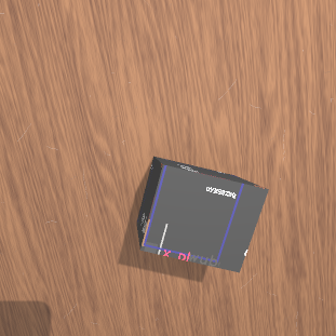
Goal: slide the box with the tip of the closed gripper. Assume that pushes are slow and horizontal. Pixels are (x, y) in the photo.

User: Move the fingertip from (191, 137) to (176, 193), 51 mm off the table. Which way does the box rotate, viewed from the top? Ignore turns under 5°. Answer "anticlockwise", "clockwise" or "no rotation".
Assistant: anticlockwise
